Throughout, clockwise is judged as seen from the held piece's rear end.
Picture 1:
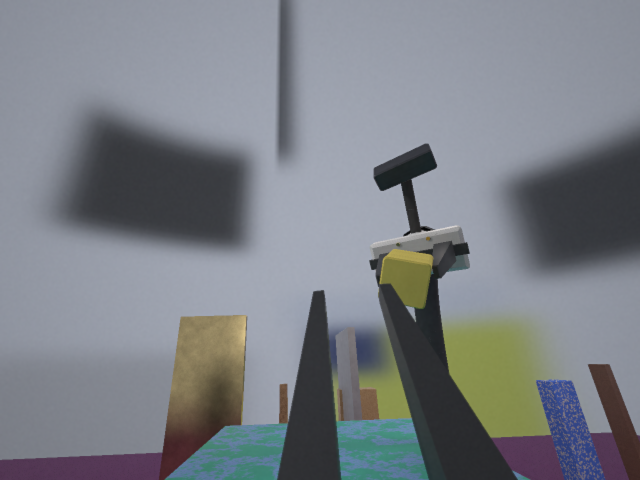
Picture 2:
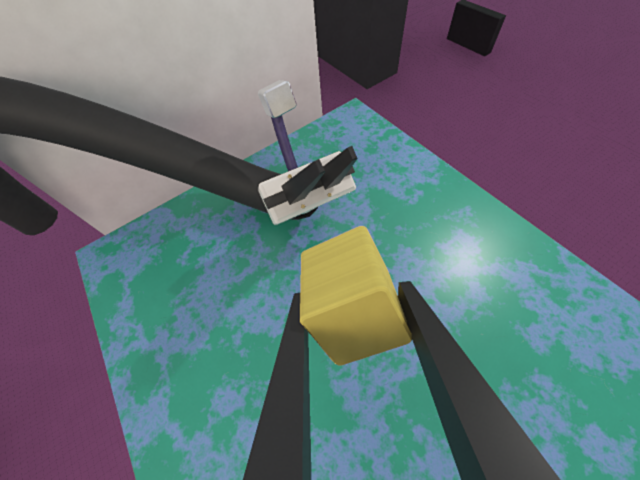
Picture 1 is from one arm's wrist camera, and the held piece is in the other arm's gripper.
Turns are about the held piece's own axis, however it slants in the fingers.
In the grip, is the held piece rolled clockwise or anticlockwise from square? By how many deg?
anticlockwise, 21.0 degrees
